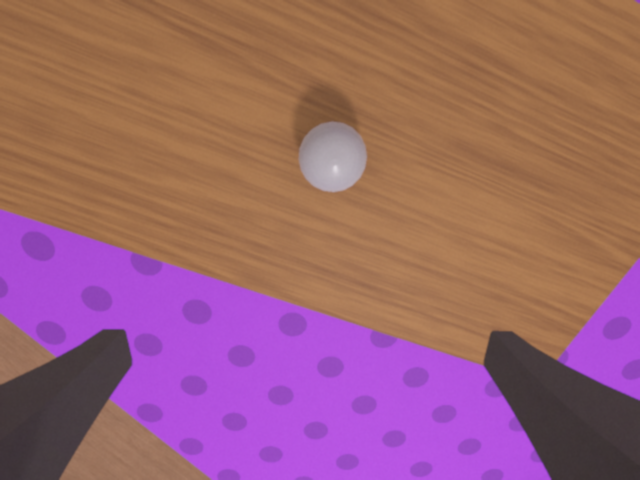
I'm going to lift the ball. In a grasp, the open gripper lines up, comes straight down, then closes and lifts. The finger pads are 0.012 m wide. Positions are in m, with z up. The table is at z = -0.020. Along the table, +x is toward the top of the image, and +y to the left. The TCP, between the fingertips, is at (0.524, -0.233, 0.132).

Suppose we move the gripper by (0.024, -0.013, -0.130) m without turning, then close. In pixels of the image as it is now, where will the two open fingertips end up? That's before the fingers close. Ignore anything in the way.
(253, 174) and (409, 176)

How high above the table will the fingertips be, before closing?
0.022 m

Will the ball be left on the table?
No.

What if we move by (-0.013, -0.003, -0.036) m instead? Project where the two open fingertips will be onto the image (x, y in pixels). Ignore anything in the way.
(193, 311) and (441, 313)

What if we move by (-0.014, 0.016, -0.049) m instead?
(160, 296) and (388, 298)

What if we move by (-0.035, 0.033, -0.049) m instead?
(130, 338) and (347, 338)

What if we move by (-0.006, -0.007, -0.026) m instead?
(192, 309) and (467, 311)

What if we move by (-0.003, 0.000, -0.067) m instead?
(207, 255) and (414, 257)
